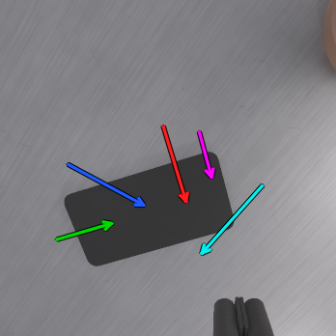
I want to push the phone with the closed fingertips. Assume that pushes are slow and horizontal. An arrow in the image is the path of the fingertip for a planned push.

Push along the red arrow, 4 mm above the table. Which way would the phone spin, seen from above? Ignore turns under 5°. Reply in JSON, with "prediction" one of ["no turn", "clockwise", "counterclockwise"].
{"prediction": "clockwise"}
